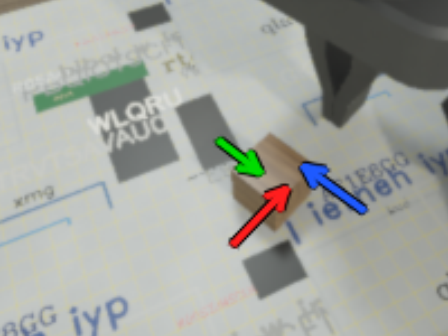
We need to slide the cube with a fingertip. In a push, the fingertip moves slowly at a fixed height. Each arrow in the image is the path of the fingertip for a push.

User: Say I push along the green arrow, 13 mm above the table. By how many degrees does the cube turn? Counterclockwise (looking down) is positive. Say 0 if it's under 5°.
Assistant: 0
